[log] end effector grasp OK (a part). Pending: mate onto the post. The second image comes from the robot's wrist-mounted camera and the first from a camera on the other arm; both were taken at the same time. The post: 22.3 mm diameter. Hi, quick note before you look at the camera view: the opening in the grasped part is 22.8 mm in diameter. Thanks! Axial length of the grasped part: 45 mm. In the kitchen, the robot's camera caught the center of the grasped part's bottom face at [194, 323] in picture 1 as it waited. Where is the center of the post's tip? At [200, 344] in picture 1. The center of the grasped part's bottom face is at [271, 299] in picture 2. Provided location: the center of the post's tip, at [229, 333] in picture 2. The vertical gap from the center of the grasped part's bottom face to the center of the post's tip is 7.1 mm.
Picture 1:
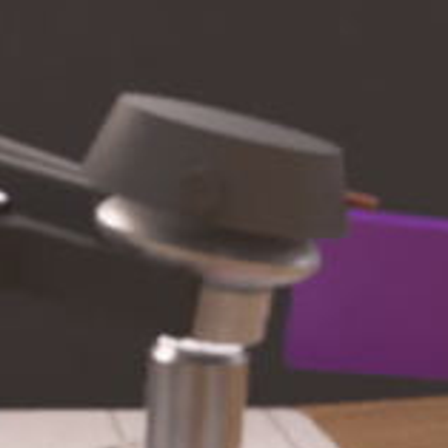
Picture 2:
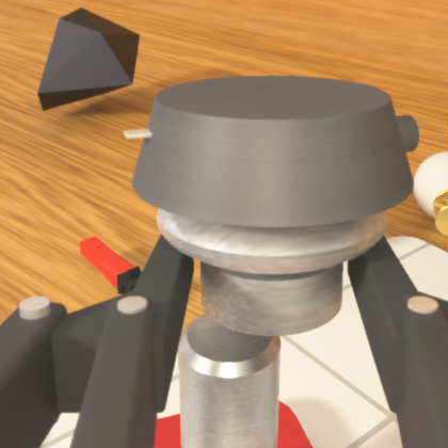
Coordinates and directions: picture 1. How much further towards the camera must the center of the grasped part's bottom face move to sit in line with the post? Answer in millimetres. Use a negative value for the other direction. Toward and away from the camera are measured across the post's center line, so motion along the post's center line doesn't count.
-9.2
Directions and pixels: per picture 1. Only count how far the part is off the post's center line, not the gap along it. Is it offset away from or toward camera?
Toward
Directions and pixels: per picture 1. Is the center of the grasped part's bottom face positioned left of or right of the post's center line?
left
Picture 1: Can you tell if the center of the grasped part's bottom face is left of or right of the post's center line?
left
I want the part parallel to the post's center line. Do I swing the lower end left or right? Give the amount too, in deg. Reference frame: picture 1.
right, 7 degrees
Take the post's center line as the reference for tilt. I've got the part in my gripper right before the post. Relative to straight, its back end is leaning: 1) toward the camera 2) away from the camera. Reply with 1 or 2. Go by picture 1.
1
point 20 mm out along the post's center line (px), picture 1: [206, 259]
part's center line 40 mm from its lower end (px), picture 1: [229, 146]
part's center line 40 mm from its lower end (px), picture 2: [272, 118]
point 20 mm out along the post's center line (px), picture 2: [229, 253]
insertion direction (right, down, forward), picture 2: [-0.02, 0.93, 0.37]
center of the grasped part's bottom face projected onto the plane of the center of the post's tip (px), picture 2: [270, 326]
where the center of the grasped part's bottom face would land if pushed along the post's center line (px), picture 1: [192, 354]
